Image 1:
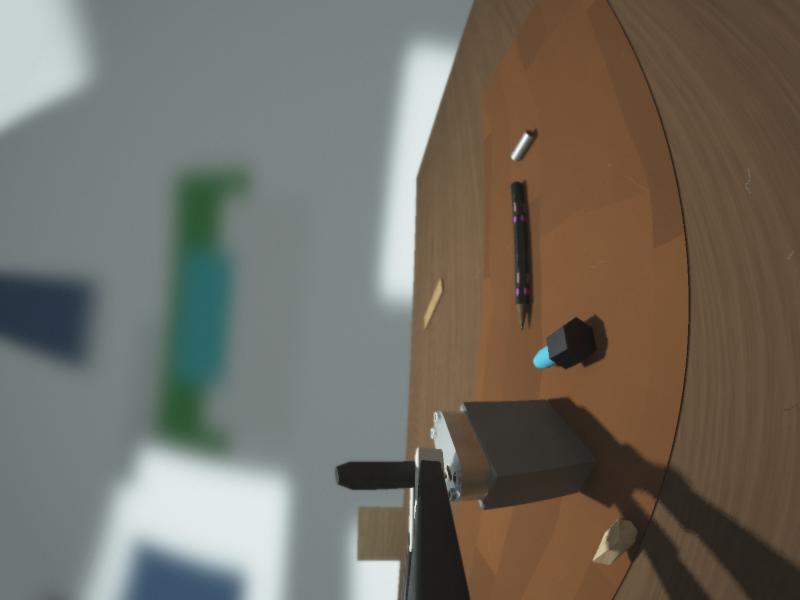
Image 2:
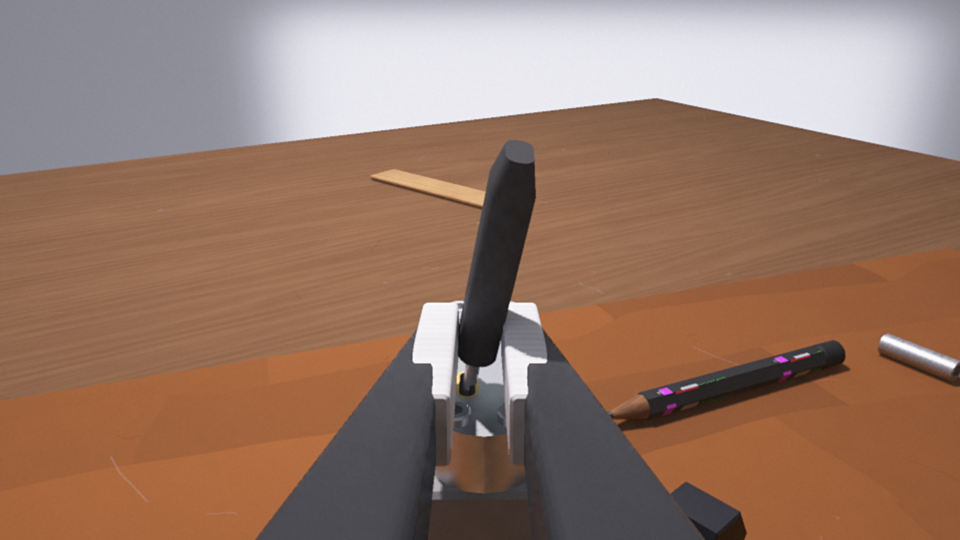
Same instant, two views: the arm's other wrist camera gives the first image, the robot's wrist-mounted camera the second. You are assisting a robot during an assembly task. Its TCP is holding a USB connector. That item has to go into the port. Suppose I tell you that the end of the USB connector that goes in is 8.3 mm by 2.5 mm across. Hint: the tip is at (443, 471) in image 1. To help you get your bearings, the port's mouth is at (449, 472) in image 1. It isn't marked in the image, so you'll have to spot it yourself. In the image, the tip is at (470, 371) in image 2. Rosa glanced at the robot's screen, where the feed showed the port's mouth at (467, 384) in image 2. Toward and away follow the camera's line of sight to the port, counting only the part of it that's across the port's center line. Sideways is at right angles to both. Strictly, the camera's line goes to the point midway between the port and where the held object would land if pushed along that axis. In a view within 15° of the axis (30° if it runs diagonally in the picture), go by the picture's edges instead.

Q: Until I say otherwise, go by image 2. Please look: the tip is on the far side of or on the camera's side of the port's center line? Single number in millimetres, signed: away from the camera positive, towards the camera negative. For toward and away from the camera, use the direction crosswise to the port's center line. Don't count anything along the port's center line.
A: 0
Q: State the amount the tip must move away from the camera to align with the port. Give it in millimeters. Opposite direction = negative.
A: 0
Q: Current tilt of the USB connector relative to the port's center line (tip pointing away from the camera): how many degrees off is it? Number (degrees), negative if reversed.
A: +13
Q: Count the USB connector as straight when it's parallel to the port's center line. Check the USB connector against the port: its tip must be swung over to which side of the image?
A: Right
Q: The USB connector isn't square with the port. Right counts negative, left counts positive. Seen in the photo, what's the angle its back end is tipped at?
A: -9°
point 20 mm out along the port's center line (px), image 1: (405, 473)
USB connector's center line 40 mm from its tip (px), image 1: (357, 475)
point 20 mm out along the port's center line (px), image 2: (466, 292)
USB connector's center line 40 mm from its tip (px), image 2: (509, 196)
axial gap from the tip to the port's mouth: 3 mm
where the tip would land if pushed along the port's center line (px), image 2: (470, 383)
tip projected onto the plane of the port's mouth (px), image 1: (449, 471)
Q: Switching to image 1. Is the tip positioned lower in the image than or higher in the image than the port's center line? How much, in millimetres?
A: higher, 1 mm
